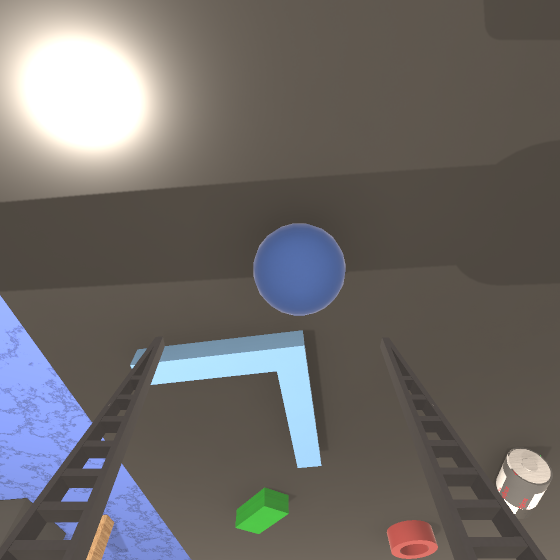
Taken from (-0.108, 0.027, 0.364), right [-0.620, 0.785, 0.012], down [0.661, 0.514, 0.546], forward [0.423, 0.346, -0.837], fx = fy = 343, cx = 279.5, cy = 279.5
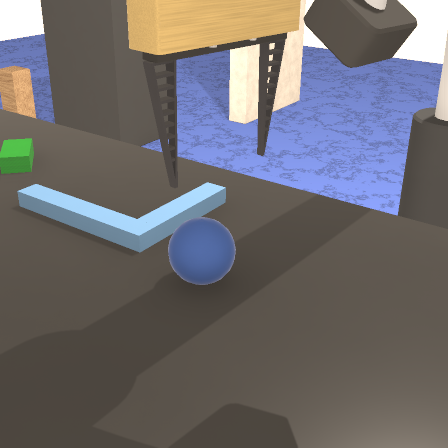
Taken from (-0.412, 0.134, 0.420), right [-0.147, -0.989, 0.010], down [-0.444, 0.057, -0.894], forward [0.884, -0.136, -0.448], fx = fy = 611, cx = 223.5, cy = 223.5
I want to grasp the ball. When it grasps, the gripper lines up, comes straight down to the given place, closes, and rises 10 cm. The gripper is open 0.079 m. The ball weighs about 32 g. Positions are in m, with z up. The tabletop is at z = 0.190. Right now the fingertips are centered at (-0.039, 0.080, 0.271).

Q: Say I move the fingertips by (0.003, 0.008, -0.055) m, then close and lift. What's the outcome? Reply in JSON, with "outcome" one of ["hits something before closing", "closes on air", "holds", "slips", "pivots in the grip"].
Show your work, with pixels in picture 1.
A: Open fingertips: (204, 275) and (359, 276)
Their height above the table: 0.026 m
Way in: clear.
The fingers overlap it by 0.021 m from their tips.
Width at the pads: 0.045 m
Once gripped, the pads press on it about 10° from head-on.
Weight: about 32 g
Center of mass: (299, 269), 0.002 m horizontally from the middle of where it's gripped
The pads can hold that.
Answer: {"outcome": "holds"}
